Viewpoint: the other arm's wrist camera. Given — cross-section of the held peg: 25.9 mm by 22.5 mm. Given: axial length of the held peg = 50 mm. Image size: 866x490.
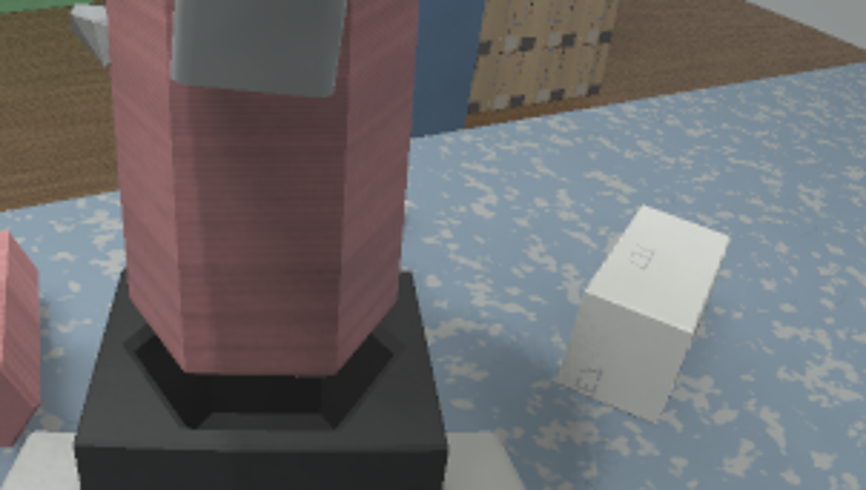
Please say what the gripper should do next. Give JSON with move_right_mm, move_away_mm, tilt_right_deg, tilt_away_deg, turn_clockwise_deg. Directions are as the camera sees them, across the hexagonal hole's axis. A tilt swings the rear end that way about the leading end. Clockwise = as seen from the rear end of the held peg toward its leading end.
{"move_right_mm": 0.1, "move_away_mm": 0.0, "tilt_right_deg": 0, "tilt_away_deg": 0, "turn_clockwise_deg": 0}
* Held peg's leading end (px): (263, 310)
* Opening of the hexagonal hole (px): (263, 346)
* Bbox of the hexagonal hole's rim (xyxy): [139, 283, 388, 423]
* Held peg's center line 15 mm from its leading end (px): (262, 171)
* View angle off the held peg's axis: 55°
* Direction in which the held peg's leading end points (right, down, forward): [0.00, 0.89, 0.46]
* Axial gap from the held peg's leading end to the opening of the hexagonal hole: 4 mm
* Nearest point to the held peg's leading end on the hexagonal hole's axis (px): (263, 310)
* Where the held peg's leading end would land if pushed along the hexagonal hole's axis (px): (263, 346)
